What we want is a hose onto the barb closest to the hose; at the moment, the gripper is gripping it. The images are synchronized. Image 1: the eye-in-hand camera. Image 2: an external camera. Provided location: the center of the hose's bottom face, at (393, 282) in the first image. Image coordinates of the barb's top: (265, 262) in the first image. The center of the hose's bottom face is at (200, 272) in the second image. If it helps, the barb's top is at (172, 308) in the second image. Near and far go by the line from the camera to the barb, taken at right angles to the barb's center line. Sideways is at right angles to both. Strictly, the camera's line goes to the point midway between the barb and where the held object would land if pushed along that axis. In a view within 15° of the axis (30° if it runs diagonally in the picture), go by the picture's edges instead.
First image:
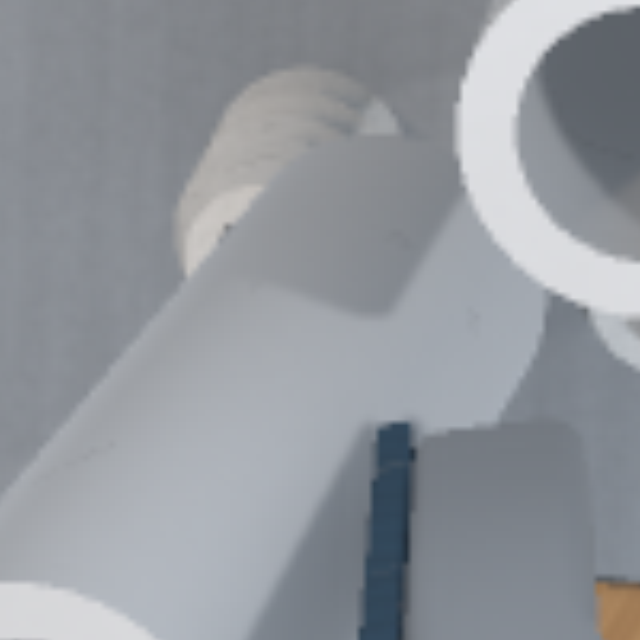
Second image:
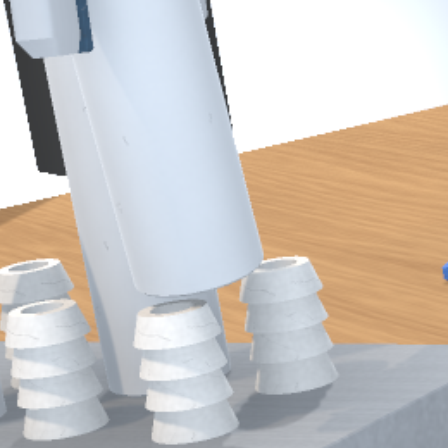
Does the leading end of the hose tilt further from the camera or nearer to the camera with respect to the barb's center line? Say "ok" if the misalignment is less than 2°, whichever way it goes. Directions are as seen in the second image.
further
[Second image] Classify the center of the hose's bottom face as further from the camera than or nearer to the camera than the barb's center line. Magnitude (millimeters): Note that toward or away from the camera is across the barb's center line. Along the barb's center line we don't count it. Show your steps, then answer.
The second image: leading end at (200, 272), barb at (172, 308)
The first image: leading end at (393, 282), barb at (265, 262)
Let g be the gap along the axis, d the offset away from the second image's camera, and s the offset to the right in the second image
s ≈ 3.8 mm
In the second image it looks 3.4 mm out along the axis: 0.98 g + 0.2 d = 3.4
In the first image it looks -1.6 mm out along the axis: 0.39 g - 0.81 d + 0.45 s = -1.6
Solving: g = 2.4 mm, d = 5.2 mm
Answer: further, 5.2 mm
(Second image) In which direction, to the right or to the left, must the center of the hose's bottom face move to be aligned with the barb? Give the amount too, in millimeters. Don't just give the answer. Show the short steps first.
Leading end at (200, 272), barb at (172, 308)
Gap along the axis ≈ 2.4 mm
Pushed straight on, it lands at (203, 293)
Its miss has a component of 34.0 px to the right
Scale that way ≈ 9.01 px/mm
Offset = 34.0 / 9.01 = 3.8 mm
Answer: left, 3.8 mm
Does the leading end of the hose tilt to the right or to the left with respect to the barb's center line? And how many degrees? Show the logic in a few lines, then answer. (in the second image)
Leading end at (200, 272)
30 mm back along its center line: (132, 17)
If it were straight, that would be at (150, 7)
The difference has a component of 19.2 px to the left
At about 9.26 px/mm, that's 19.2 / 9.26 = 2.1 mm
Its back end leans asin(2.1 / 30) = 4° that way, so its leading end points to the right
Answer: right, 4°
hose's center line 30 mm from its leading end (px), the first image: (186, 569)
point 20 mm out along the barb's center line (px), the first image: (189, 431)
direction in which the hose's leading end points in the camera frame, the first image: [0.24, -0.23, 0.94]
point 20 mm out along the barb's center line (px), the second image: (138, 131)
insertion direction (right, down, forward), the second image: [0.13, 0.95, 0.29]
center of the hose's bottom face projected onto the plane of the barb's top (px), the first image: (400, 263)
